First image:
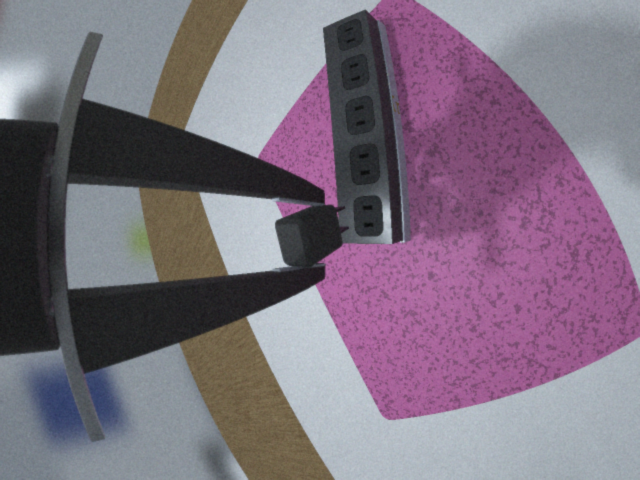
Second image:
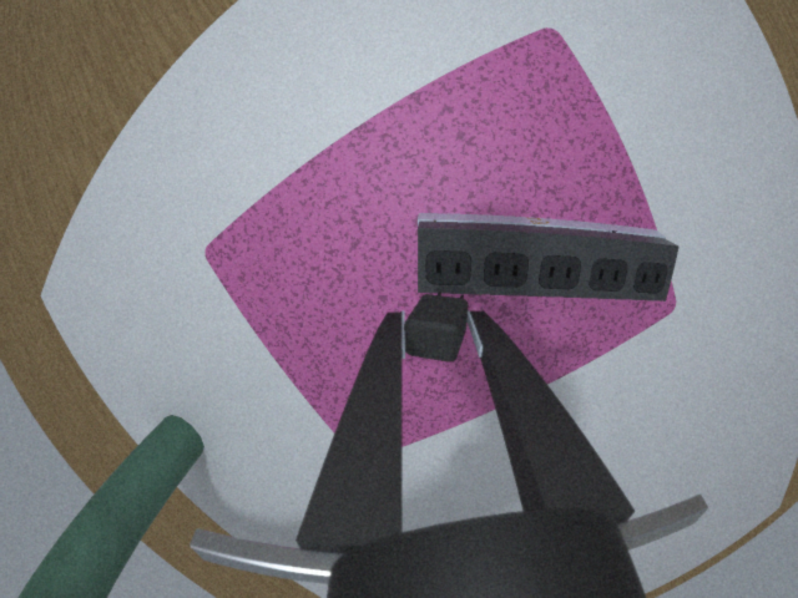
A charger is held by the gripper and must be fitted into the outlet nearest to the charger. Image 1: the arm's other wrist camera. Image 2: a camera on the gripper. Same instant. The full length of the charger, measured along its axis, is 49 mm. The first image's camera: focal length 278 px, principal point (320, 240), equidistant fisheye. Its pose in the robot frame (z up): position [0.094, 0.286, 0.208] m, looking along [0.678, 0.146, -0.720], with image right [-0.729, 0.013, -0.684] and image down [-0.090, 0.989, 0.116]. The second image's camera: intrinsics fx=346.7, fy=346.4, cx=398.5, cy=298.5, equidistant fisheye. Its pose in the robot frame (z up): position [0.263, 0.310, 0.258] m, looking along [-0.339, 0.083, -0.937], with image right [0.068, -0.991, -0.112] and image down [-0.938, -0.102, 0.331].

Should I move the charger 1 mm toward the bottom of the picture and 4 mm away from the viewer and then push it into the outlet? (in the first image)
No. Tilt the charger's back end 12 degrees toward the top of the picture, pivoting on its tip. Then make that move, and slide it straight in.
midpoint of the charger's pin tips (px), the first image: (343, 217)
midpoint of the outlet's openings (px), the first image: (368, 216)
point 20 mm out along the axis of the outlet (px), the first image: (354, 217)
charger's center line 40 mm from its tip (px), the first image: (302, 238)
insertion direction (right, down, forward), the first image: [0.61, -0.12, 0.78]
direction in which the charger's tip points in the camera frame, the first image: [0.58, -0.33, 0.75]
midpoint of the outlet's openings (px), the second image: (448, 268)
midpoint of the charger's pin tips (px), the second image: (451, 297)
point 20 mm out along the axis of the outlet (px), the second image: (449, 279)
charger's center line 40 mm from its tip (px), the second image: (434, 333)
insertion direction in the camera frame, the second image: [0.11, -0.42, 0.90]
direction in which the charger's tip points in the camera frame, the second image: [0.32, -0.41, 0.85]
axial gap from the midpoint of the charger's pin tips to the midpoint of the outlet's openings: 39 mm
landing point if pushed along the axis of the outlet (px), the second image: (449, 273)
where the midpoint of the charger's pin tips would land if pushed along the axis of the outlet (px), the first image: (372, 214)
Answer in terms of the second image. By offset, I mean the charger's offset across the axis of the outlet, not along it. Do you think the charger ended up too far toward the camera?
No
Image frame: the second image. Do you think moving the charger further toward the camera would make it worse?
No
